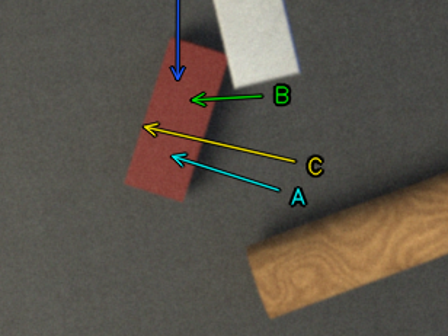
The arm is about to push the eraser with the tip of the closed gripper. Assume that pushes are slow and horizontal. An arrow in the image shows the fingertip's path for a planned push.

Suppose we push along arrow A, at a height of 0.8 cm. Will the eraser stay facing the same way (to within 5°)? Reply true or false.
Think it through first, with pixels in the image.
The push goes from [278, 190] to [172, 156].
In the image, it goes mostly left.
The center of mass is at [177, 117].
The push's line passes below the center of mass.
Pushing left, below the center of mass, turns it clockwise.
Answer: false
